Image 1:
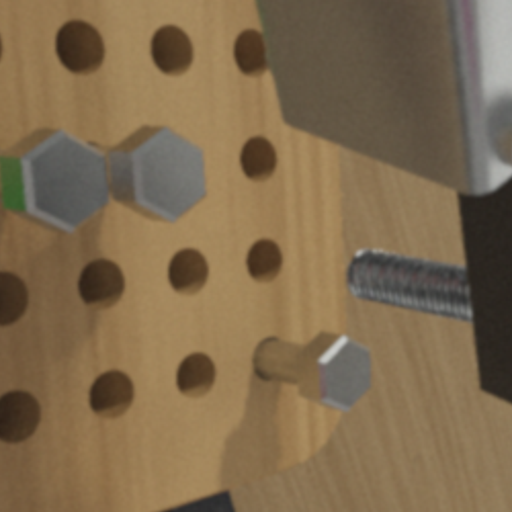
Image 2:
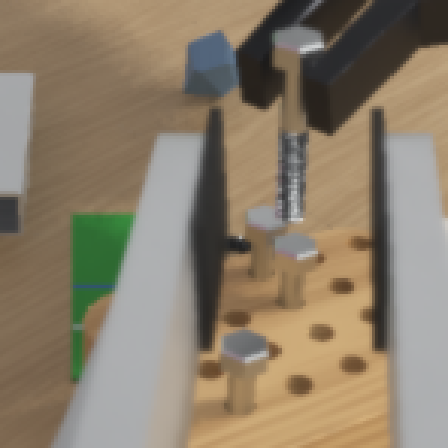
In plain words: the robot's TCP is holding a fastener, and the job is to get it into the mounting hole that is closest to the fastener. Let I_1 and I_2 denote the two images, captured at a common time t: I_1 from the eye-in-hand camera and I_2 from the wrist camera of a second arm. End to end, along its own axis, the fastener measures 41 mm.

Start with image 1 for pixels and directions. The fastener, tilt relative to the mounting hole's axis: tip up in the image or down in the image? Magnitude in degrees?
3 degrees up

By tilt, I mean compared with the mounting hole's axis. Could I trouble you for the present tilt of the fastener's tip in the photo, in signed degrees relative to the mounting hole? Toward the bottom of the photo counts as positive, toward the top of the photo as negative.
-3°

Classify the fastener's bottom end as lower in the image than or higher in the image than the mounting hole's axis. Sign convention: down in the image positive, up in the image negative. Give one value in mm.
-2.8

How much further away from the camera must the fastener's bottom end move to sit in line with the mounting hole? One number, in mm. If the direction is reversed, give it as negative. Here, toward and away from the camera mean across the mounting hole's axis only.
1.4

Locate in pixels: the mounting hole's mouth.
[188, 271]

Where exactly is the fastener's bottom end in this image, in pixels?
[363, 273]

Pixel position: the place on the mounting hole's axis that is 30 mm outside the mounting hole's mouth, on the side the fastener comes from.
[349, 296]

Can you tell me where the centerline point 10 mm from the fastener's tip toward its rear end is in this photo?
[428, 286]

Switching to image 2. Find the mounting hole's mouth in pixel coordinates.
[266, 350]

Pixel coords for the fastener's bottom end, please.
[289, 216]

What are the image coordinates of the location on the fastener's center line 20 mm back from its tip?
[294, 132]

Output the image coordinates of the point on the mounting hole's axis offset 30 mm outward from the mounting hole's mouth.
[277, 234]

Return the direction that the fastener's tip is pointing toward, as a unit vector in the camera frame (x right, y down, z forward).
[-0.07, 0.86, 0.50]

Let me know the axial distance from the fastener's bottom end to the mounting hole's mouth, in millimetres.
33.1

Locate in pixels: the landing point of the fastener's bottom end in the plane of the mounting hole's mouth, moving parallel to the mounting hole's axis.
[276, 344]

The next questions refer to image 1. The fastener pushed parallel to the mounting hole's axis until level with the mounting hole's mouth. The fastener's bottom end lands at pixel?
[182, 249]

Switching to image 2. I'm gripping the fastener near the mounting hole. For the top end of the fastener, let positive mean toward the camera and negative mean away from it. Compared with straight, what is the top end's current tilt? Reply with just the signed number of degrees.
2

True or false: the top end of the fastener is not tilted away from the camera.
True
